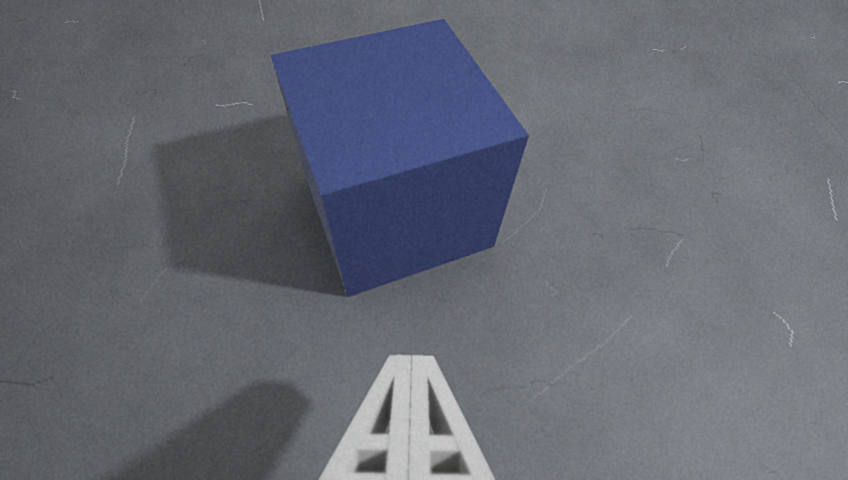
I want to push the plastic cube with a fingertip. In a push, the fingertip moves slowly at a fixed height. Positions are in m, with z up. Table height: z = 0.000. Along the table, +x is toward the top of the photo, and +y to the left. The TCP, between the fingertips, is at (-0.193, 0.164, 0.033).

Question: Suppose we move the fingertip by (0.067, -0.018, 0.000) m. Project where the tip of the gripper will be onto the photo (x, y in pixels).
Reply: (478, 142)

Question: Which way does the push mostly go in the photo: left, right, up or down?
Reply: up

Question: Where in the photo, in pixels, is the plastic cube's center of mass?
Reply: (394, 161)

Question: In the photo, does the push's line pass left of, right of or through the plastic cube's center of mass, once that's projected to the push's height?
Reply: Right of it

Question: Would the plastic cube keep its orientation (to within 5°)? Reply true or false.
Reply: false

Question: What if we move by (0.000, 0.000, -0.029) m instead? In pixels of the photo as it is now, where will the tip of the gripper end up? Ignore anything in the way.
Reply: (410, 403)

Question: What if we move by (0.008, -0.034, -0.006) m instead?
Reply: (557, 347)

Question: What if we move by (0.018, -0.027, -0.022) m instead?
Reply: (511, 330)
